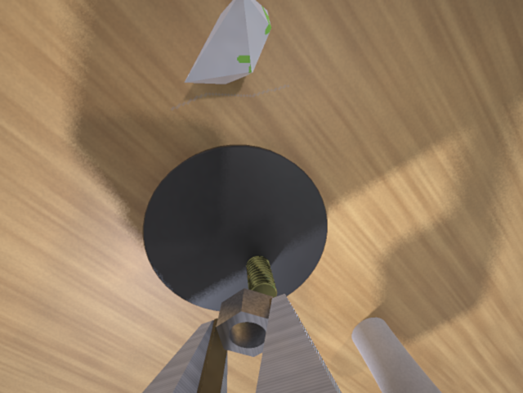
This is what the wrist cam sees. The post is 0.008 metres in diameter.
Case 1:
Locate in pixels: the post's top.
(263, 295)

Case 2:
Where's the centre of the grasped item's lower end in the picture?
(249, 309)

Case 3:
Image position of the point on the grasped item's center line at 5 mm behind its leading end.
(248, 328)

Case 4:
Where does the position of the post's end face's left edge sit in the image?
(249, 297)

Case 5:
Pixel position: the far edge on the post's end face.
(264, 306)

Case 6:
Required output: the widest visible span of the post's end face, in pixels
28 px

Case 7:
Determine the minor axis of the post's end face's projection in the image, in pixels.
22 px

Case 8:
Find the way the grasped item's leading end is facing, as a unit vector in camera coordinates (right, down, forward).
[0.02, -0.37, 0.93]

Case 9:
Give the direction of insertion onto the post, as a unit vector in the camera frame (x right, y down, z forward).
[-0.13, -0.30, 0.94]

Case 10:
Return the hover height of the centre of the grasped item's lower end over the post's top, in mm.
4.9 mm

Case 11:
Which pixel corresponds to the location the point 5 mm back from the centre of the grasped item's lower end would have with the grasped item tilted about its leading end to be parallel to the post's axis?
(251, 326)

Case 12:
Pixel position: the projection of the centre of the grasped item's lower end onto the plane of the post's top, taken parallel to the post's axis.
(248, 295)

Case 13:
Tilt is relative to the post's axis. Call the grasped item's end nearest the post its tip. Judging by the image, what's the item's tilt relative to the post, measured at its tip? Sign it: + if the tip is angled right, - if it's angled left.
9°

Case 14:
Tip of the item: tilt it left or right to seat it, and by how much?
Left by 9°

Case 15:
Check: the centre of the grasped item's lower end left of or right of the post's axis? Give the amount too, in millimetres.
left, 4.0 mm

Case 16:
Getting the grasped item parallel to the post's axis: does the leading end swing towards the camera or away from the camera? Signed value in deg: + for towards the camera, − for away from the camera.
-3
